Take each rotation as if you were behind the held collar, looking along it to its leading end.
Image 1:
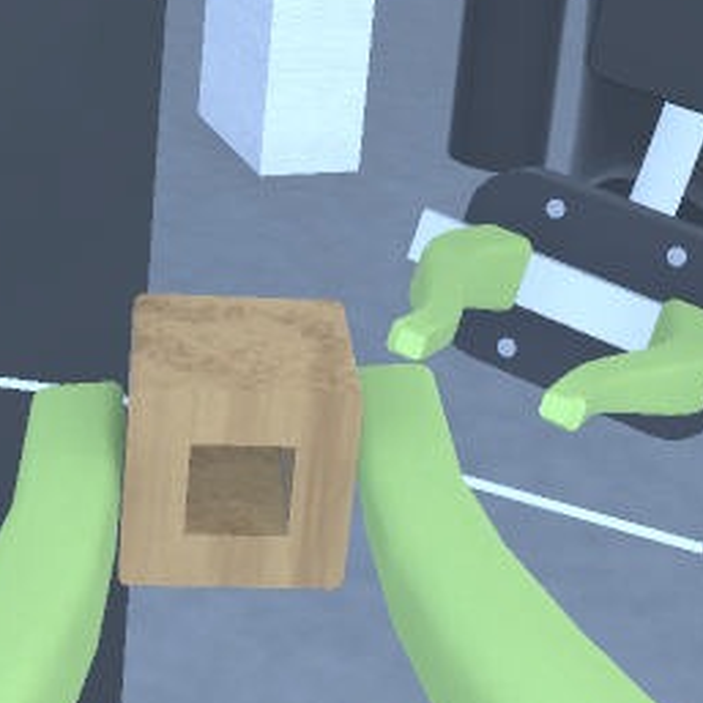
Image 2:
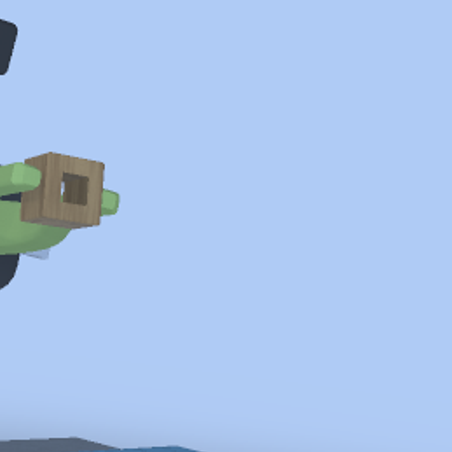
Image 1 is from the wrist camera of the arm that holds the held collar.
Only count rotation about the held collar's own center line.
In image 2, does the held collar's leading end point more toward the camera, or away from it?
Toward
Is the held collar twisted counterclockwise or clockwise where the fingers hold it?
Clockwise
